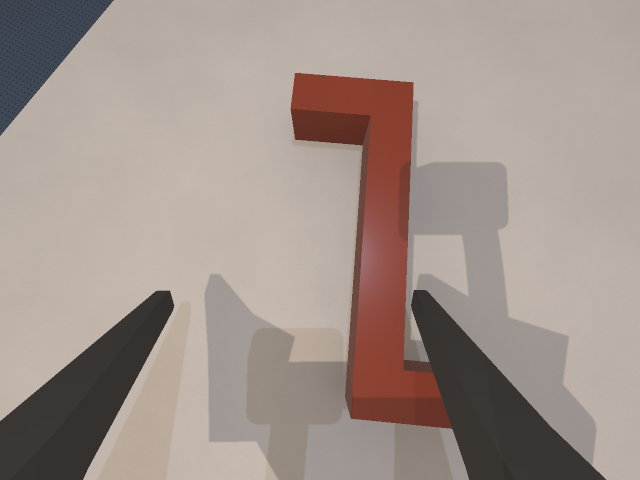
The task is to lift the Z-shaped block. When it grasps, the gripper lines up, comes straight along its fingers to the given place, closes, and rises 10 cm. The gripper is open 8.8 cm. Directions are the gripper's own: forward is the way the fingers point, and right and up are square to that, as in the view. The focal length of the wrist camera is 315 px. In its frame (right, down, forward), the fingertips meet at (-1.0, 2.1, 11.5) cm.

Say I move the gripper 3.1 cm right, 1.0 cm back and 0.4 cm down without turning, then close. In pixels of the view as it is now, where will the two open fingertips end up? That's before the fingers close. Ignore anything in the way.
(252, 326) and (507, 326)

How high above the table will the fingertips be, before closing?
2.8 cm

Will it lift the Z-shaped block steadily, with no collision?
No

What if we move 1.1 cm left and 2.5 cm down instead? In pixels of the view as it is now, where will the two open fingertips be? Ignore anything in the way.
(159, 347) and (376, 346)

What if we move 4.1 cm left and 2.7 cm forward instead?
(104, 259) and (304, 258)

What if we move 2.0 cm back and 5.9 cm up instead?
(74, 145) and (473, 144)

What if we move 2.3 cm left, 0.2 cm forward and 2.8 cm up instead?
(85, 227) and (352, 227)

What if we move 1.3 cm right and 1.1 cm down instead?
(211, 320) and (441, 319)
